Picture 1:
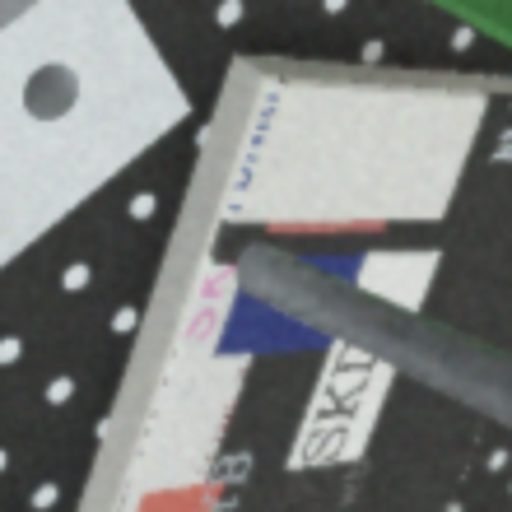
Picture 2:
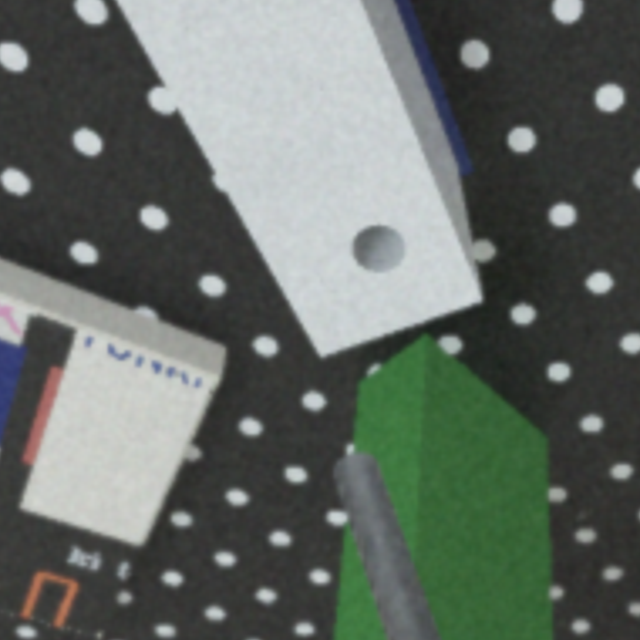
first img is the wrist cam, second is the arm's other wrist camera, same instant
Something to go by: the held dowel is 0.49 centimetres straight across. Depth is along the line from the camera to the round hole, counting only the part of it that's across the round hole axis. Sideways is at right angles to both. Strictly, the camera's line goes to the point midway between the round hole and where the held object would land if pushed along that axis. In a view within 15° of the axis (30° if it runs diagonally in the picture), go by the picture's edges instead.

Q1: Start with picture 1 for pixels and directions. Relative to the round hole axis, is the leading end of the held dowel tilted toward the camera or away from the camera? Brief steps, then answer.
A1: If it were straight, the held dowel would be seen about 43° from end-on
It's seen about 35° from end-on
Its tail end leans 43 - 35 = 8° toward the camera, so its leading end points away from the camera
=> Away
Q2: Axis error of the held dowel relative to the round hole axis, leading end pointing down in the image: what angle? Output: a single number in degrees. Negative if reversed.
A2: 7
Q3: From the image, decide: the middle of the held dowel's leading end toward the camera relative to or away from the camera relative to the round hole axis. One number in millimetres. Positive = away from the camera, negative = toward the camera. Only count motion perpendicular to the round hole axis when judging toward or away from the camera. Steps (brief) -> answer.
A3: Picture 1: leading end at (257, 269), round hole at (51, 91)
Picture 2: leading end at (355, 469), round hole at (378, 249)
Let g be the gap along the axis, d the offset away from picture 1's camera, and s the offset downward in picture 1
s ≈ 1.9 mm
In picture 1 it looks 24.9 mm out along the axis: 0.55 g + 0.83 d - 0.01 s = 24.9
In picture 2 it looks -5.1 mm across the axis (right is positive): -0.84 d - 0.55 s = -5.1
Solving: g = 38.0 mm, d = 4.8 mm
=> 4.8
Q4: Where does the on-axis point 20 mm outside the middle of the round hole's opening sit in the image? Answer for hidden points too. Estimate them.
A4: (142, 158)
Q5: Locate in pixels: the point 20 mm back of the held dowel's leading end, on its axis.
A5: (383, 329)
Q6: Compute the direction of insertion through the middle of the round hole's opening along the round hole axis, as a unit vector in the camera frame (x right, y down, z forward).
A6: [-0.59, -0.33, 0.74]
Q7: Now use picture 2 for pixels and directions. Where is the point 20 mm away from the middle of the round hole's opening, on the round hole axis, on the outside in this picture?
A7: (390, 351)
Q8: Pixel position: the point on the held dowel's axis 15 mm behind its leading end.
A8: (391, 572)
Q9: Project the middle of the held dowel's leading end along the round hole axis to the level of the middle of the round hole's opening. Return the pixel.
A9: (339, 260)
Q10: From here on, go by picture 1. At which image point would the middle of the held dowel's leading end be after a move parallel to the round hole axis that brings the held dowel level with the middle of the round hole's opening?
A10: (71, 128)
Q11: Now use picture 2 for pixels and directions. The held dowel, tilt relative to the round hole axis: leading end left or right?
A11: Left
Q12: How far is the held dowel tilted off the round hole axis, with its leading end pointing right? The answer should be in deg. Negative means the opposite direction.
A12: -10
